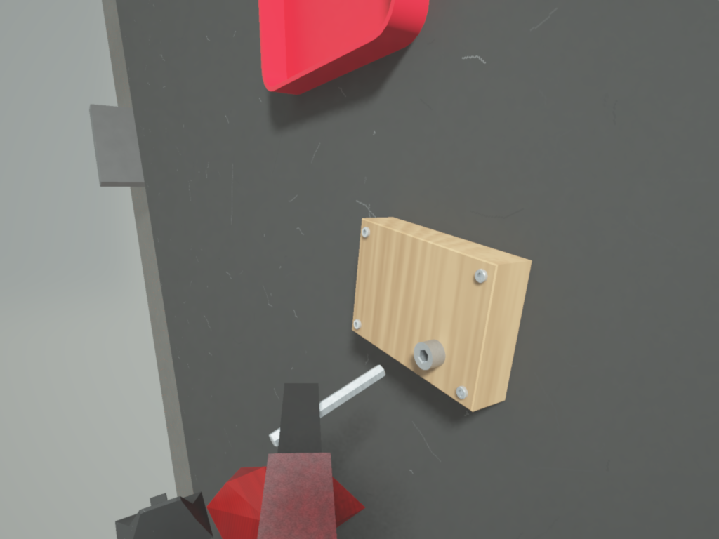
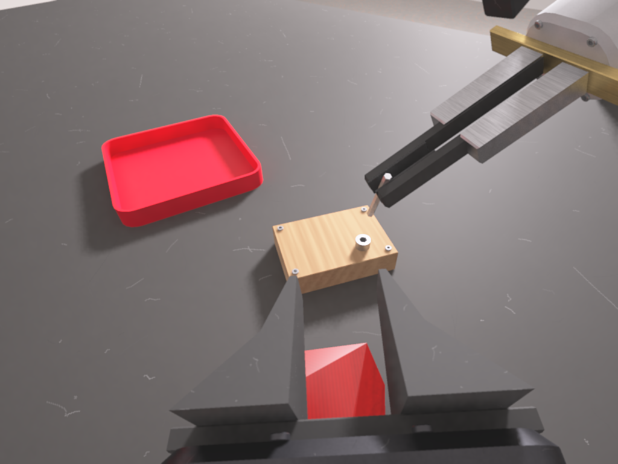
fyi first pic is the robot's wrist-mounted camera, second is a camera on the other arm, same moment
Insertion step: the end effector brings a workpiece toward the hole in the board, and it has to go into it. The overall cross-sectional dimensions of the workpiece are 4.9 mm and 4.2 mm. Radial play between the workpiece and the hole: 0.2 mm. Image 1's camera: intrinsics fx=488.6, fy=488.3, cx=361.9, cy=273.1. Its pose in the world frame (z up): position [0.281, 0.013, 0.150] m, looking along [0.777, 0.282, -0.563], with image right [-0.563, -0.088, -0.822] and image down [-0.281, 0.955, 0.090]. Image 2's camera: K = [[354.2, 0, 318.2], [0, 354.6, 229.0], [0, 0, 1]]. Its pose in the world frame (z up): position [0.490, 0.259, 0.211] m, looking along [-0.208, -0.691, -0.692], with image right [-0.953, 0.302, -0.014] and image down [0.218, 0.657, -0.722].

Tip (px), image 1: x=381, y=369
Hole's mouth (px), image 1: x=422, y=356
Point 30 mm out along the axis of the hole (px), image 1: x=359, y=371
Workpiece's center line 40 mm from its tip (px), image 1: x=285, y=432
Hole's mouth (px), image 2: x=363, y=239
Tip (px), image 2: x=369, y=214
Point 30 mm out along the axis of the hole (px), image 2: x=366, y=208
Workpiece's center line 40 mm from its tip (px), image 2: x=385, y=180
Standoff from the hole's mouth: 22.8 mm
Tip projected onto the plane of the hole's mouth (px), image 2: x=367, y=237
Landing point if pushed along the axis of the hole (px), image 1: x=429, y=358

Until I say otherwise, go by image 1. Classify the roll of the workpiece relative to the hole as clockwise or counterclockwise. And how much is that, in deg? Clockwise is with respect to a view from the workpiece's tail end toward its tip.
Unclear from this view: probably between 12° clockwise and 18° counterclockwise. I'd look again from closer, or from another side.

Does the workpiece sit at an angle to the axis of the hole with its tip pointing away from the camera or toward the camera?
Toward

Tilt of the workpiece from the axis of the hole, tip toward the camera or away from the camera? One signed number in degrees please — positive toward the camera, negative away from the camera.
11

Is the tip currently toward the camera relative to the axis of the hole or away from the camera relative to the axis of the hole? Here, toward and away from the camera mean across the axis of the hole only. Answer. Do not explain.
Toward

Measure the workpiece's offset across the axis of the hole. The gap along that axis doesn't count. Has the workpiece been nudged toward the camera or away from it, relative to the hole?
Toward it

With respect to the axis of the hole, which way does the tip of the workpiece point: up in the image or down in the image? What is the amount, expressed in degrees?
Up, 17°

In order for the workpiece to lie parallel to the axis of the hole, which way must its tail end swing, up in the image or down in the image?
Up
